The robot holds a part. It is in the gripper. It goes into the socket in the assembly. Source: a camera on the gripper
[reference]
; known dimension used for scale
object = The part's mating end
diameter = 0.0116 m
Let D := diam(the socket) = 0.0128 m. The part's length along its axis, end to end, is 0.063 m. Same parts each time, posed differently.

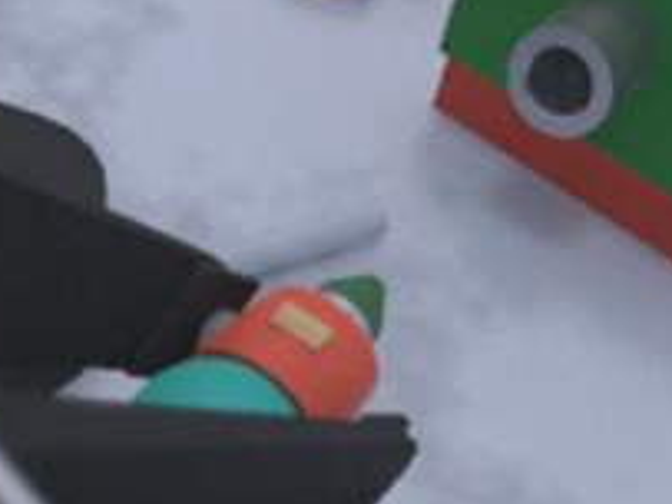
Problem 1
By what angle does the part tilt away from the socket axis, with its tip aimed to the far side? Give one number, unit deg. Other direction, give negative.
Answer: +5
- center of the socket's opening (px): [557, 84]
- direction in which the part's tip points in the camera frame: [0.58, -0.62, 0.54]
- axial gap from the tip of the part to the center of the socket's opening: 60 mm

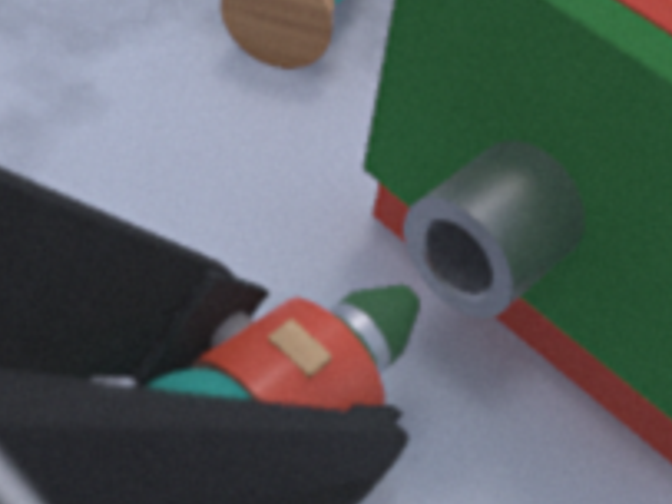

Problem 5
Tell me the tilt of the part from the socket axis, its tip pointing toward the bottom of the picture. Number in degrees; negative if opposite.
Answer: 0

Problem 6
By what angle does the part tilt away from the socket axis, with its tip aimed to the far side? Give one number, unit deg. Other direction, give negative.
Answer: 0
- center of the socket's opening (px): [455, 260]
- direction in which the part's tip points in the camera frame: [0.73, -0.59, 0.34]
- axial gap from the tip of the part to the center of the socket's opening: 10 mm

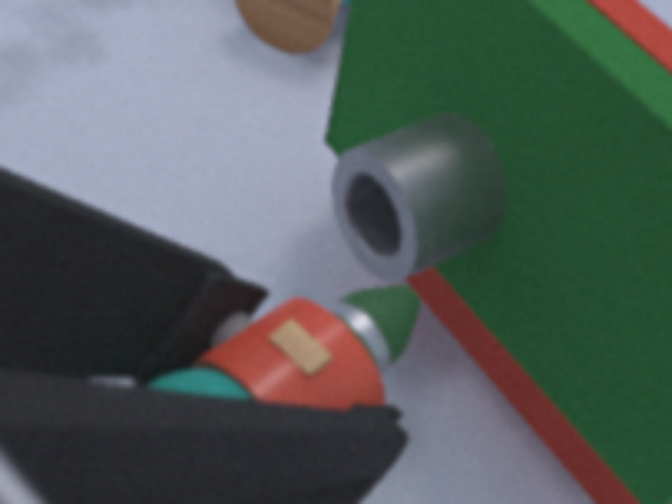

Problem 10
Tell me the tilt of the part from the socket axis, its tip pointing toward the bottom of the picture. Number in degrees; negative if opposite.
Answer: -11

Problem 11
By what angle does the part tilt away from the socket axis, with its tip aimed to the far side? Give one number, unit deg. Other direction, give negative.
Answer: +2
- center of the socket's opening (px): [371, 217]
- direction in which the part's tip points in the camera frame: [0.73, -0.59, 0.34]
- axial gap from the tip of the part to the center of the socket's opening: 2 mm

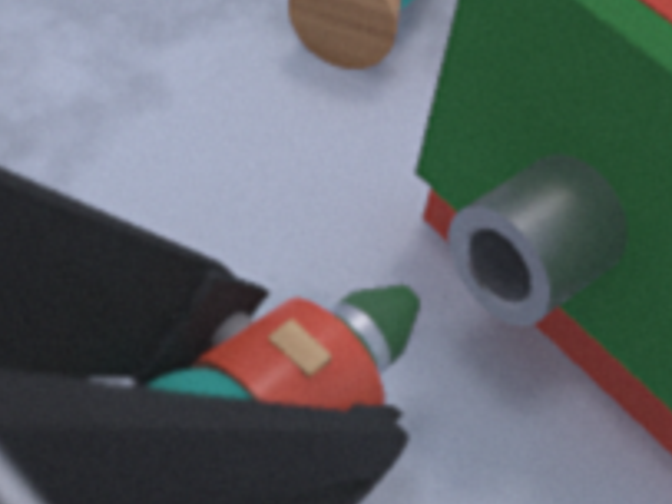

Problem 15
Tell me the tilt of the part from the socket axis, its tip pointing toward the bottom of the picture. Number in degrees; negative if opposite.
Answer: -4

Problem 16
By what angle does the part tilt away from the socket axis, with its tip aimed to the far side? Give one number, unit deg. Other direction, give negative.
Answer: +3
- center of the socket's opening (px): [496, 267]
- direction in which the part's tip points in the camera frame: [0.73, -0.59, 0.34]
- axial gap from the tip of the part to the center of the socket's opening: 16 mm

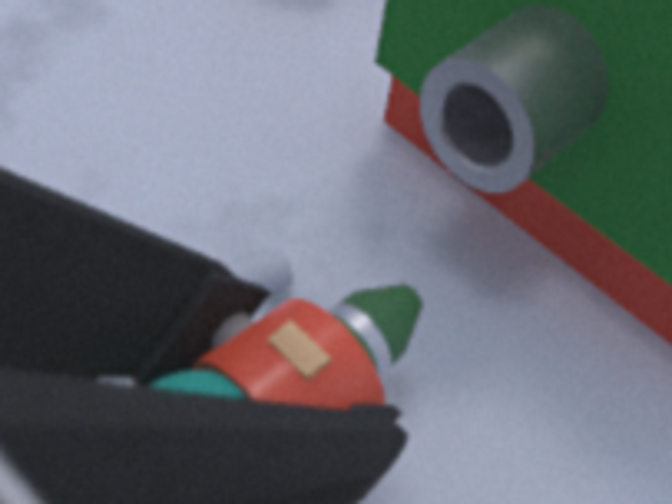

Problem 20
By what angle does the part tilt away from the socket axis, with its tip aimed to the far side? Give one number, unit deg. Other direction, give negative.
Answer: -1
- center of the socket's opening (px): [474, 128]
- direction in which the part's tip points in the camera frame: [0.74, -0.59, 0.32]
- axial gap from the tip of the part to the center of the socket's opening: 21 mm

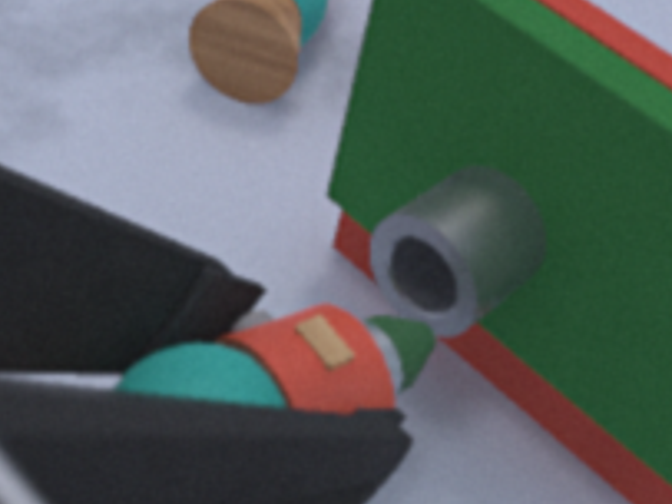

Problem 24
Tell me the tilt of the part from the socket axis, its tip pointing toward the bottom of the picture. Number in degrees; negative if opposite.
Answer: +10
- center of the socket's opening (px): [420, 278]
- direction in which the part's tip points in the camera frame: [0.80, -0.37, 0.47]
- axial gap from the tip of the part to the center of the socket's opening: 5 mm

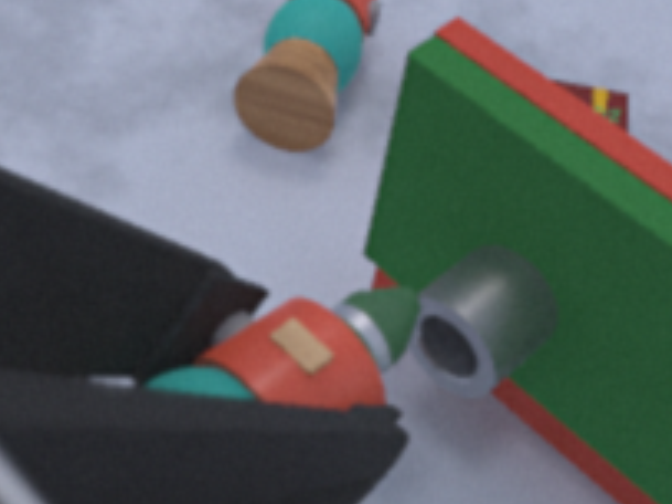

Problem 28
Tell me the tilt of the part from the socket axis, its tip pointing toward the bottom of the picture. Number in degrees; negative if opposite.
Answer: 0

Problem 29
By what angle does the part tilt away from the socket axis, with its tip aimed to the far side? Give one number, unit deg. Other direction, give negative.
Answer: 0
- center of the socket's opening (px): [446, 349]
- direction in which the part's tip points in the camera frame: [0.74, -0.58, 0.36]
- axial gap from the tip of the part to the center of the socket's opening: 12 mm

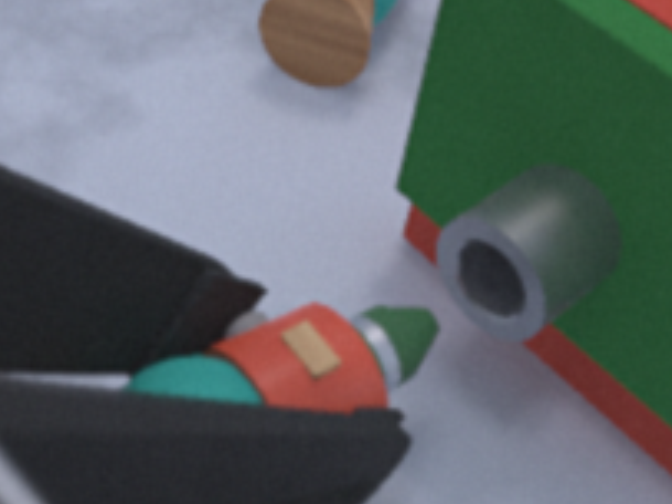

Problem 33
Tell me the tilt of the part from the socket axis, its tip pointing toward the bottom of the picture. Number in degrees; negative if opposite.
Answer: +6
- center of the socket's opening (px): [488, 281]
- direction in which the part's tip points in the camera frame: [0.82, -0.46, 0.34]
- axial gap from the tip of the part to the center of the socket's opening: 11 mm
